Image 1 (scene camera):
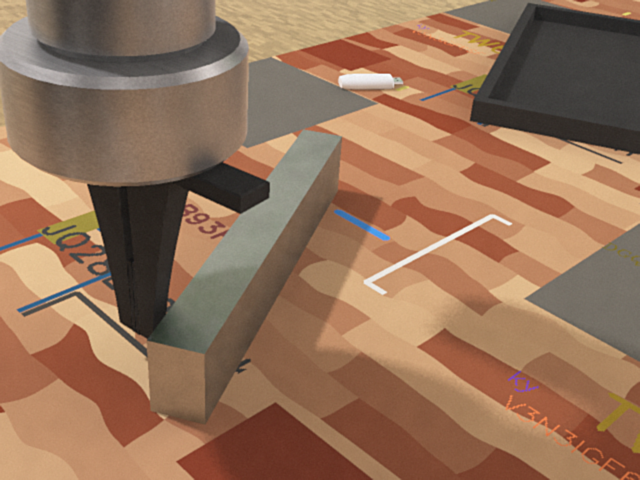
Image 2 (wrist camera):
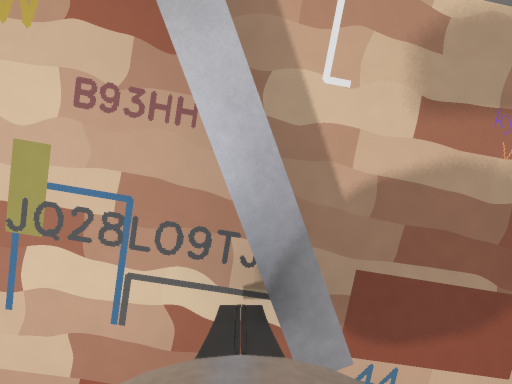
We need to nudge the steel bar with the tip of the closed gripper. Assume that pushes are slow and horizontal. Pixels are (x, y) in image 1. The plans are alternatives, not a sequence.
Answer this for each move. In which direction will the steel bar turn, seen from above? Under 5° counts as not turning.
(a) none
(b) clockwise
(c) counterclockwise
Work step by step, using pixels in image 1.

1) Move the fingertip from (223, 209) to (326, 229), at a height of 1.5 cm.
Center of mass: (263, 248)
Looking along the push, its line passes 2.4 cm left of the center of mass.
Pushing on the left turns it clockwise.
Answer: b

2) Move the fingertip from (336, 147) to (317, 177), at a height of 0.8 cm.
Center of mass: (263, 248)
The line of the push goes through the center of mass.
That leaves almost no lever to turn it.
Answer: a
